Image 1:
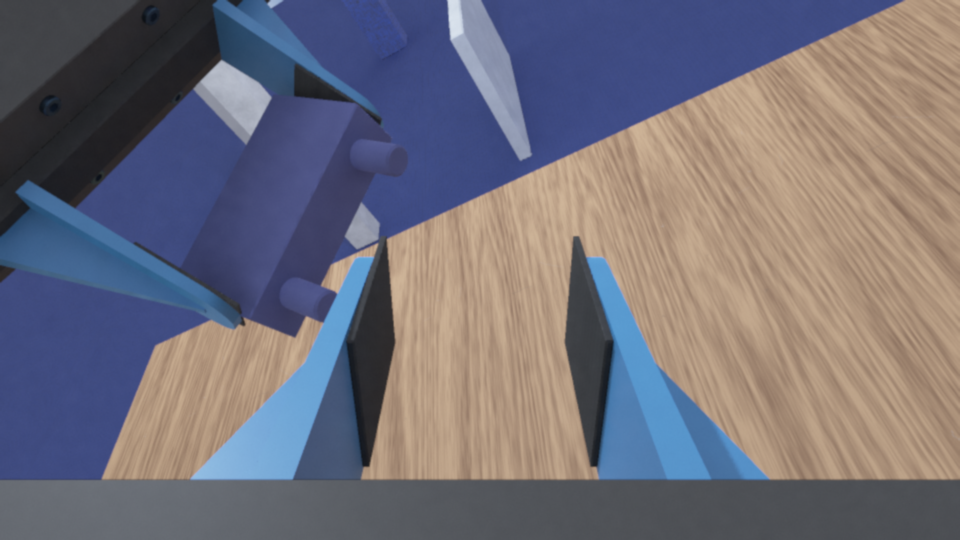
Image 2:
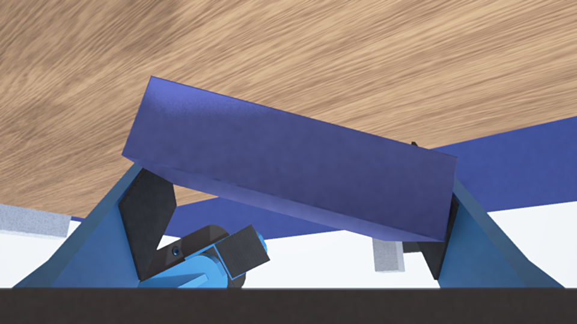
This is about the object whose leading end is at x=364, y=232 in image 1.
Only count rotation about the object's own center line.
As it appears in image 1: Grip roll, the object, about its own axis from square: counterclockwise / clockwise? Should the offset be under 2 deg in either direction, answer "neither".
Counterclockwise
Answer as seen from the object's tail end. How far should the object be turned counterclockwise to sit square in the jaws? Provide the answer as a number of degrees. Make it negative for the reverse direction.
15
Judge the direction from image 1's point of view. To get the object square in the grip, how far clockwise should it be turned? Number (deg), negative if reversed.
15
